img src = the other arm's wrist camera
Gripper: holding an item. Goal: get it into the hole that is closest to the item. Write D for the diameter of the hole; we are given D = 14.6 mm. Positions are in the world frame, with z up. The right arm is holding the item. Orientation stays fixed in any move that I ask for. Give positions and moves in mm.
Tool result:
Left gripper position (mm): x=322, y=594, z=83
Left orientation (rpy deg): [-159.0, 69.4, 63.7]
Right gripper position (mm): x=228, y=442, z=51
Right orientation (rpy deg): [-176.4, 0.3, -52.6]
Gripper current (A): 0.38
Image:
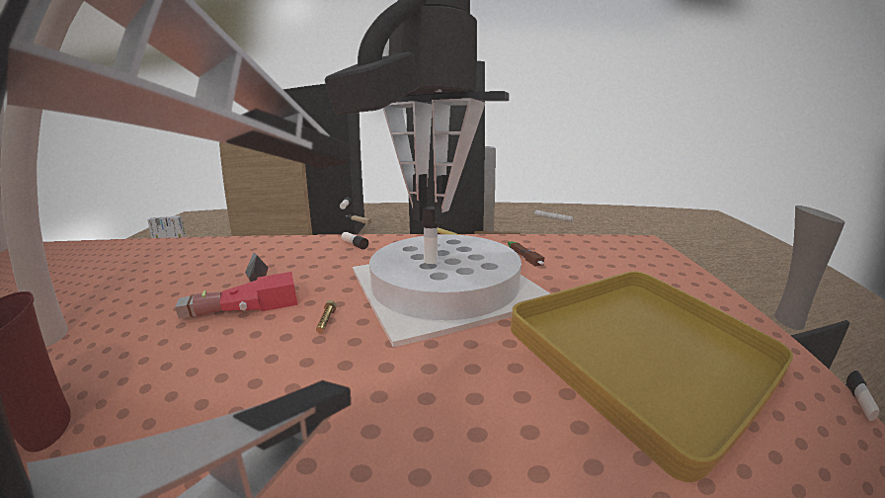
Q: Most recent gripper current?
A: 0.38 A
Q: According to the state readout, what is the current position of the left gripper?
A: x=322, y=594, z=83
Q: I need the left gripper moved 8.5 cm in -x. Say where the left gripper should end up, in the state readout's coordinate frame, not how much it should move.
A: x=237, y=594, z=83
